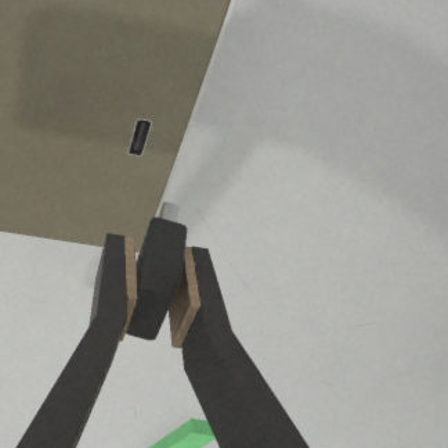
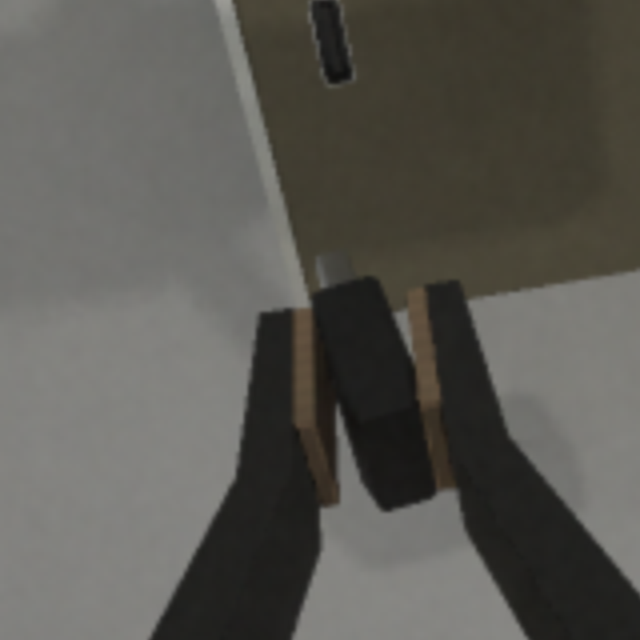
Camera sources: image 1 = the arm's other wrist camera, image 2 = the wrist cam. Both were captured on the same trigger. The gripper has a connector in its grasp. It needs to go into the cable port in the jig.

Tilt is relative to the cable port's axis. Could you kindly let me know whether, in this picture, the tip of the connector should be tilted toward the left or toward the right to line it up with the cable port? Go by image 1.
The tip should be tilted toward the left.
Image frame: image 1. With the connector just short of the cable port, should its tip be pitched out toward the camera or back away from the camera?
Out toward the camera
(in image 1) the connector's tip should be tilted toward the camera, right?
yes
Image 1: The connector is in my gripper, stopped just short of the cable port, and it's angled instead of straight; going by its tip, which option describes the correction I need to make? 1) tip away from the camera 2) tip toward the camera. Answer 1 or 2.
2
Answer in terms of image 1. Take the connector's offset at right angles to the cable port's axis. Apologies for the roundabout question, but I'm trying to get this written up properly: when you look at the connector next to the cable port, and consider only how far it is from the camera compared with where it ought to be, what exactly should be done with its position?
Move it farther from the camera
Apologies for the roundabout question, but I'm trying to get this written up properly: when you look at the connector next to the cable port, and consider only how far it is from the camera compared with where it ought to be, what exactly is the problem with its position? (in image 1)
It's too close to the camera
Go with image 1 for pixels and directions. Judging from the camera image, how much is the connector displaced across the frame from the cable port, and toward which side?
7 mm toward the right
